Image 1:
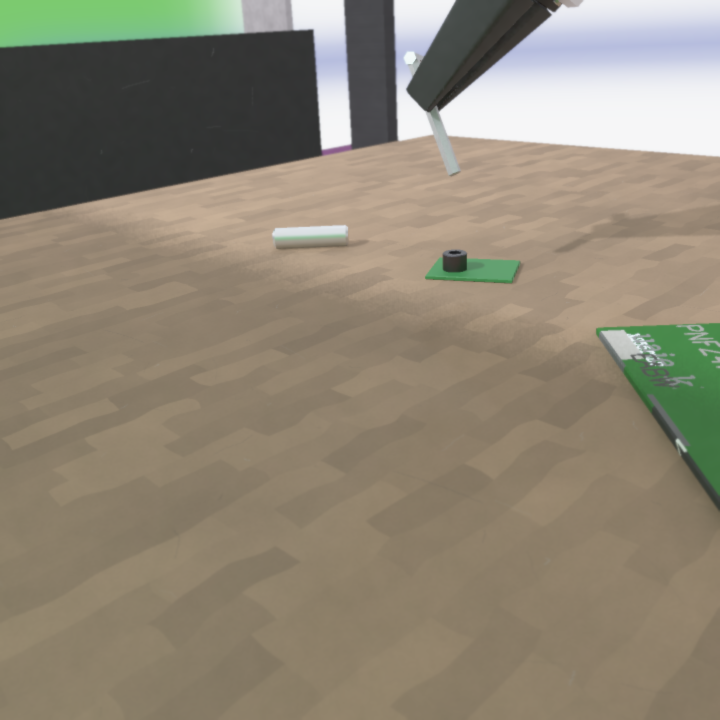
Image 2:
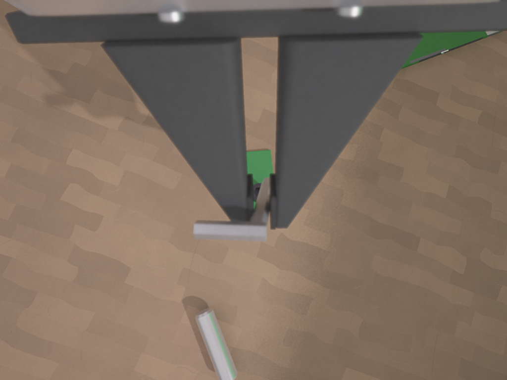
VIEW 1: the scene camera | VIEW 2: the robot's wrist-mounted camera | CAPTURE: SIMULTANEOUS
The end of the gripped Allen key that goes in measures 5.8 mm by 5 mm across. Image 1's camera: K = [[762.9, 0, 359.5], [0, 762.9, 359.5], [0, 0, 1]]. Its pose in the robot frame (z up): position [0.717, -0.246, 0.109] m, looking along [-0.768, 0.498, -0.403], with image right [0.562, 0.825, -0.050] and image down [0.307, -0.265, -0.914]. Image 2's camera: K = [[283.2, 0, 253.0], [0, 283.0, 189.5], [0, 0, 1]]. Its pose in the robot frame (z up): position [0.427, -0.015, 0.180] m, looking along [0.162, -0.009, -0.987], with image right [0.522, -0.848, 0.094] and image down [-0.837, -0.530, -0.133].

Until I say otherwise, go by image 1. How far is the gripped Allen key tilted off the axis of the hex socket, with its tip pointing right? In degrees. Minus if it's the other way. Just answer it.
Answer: 20.2
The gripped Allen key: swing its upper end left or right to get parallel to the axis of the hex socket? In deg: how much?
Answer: 20.2° right
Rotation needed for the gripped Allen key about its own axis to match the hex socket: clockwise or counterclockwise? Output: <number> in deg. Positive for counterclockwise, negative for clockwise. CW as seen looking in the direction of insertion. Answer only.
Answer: 5.7
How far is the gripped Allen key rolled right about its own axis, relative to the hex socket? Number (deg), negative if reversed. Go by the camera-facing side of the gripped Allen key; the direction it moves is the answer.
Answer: -5.7
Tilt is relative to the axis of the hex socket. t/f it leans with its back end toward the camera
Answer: false
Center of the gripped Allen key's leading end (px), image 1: (455, 174)
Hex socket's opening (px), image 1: (454, 252)
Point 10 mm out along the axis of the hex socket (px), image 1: (454, 231)
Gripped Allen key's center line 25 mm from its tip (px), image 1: (435, 121)
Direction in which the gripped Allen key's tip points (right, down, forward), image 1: [0.35, 0.94, 0.03]
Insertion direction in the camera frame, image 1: [0.05, 0.91, 0.40]
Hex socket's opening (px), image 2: (259, 192)
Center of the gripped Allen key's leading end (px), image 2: (267, 182)
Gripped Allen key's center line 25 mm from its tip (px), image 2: (264, 199)
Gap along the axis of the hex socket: 35.8 mm
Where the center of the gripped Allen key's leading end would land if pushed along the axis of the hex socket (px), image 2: (259, 191)
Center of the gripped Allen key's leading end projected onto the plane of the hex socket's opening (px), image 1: (455, 252)
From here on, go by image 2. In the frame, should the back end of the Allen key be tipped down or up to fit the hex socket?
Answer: up
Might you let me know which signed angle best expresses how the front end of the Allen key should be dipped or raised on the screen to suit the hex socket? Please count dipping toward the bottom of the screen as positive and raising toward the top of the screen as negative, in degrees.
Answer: +25.1°
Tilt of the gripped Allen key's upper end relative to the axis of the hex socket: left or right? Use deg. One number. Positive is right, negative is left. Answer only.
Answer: -11.2
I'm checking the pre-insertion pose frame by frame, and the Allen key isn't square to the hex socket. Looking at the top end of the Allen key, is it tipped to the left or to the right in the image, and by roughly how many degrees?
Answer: To the left, about 11.2°
